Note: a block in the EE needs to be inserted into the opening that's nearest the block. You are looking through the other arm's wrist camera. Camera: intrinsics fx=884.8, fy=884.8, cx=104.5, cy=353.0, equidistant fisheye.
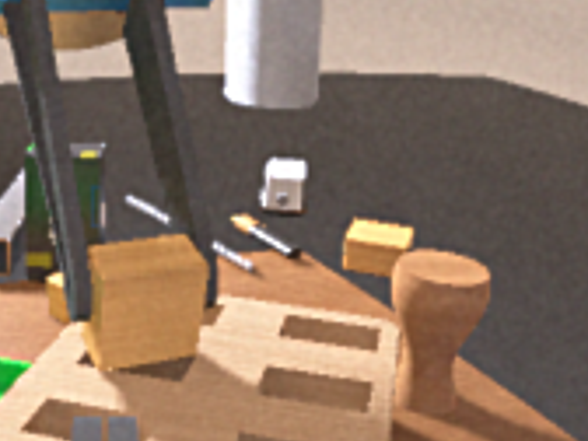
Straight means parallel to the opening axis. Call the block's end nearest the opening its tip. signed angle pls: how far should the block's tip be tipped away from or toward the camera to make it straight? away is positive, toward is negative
-12°

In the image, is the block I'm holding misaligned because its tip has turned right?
No

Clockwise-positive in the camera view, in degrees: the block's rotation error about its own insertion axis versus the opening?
-38°

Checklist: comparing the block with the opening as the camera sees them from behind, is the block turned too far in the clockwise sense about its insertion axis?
No

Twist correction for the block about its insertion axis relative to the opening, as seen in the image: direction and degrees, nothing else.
clockwise 38°
